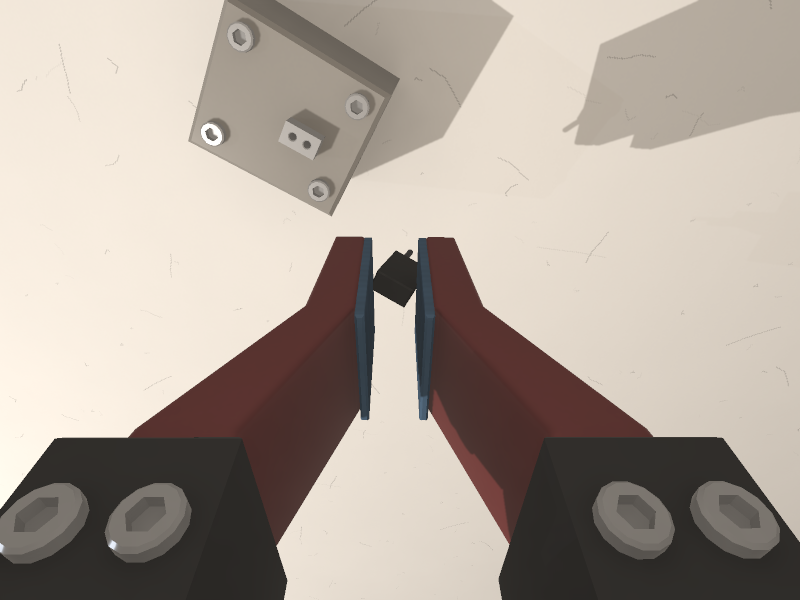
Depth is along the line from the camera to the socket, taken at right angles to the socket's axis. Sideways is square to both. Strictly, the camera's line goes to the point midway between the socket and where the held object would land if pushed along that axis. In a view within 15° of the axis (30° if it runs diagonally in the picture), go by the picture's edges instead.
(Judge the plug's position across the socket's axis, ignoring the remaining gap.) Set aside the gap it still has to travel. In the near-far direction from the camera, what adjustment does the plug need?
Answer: Move it nearer the camera.

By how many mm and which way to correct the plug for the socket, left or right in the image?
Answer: 34.3 mm left

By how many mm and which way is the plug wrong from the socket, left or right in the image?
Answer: 34.3 mm right

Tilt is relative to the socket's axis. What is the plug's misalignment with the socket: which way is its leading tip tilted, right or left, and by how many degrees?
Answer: Right, 15 degrees

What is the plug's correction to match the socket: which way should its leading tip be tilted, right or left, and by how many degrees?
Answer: Left, 15 degrees

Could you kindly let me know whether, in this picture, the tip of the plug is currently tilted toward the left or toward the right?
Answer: The tip is tilted toward the right.

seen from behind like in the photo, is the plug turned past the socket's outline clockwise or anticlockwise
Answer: anticlockwise

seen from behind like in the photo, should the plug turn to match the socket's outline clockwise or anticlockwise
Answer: clockwise

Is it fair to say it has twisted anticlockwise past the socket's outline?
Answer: Yes

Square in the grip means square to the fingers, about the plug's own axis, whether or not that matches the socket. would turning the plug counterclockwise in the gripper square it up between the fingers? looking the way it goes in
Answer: yes

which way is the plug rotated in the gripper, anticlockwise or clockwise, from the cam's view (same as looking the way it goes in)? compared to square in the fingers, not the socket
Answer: clockwise
